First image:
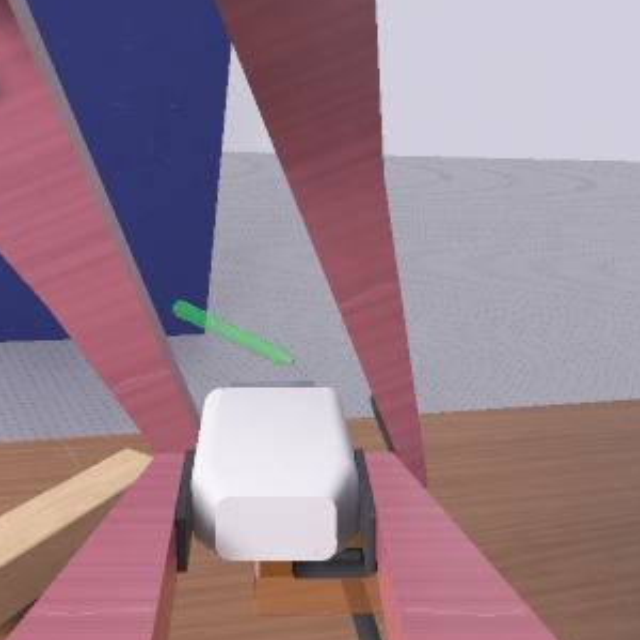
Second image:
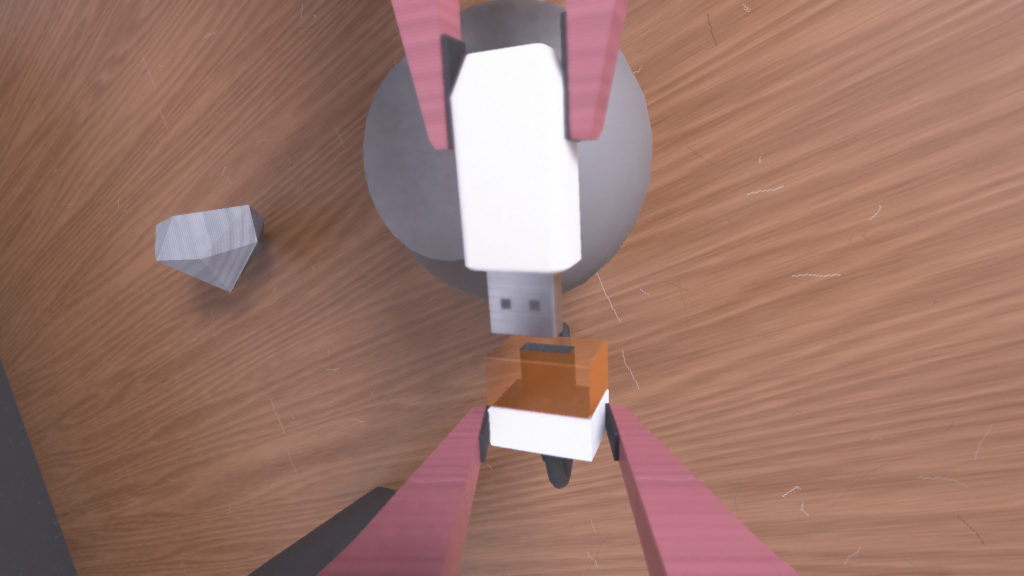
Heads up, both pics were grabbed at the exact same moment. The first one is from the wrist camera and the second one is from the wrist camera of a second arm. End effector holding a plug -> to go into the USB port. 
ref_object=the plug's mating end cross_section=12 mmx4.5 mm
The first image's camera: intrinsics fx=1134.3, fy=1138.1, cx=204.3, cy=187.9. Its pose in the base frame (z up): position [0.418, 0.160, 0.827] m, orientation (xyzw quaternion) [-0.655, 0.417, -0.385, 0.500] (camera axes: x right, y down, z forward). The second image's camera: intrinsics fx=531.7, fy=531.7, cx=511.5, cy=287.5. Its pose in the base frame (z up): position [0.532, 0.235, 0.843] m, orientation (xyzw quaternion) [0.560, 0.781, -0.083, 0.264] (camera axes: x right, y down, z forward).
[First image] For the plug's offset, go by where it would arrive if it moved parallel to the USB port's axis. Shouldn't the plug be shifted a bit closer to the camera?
No
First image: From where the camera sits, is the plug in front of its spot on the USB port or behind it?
in front
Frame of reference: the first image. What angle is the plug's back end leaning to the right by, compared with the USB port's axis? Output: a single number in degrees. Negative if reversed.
0
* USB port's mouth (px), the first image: (331, 563)
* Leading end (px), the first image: (273, 395)
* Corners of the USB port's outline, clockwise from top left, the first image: (292, 548), (370, 547), (371, 578), (292, 579)
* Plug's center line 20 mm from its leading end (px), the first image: (274, 444)
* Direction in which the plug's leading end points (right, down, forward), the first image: [0.05, -0.13, 0.99]
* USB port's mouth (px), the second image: (546, 348)
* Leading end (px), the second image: (527, 332)
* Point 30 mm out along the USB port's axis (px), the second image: (540, 225)
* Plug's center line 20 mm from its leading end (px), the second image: (520, 218)
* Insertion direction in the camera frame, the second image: [0.06, 0.97, 0.24]
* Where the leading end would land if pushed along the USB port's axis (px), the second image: (532, 414)
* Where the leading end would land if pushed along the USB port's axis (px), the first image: (272, 365)
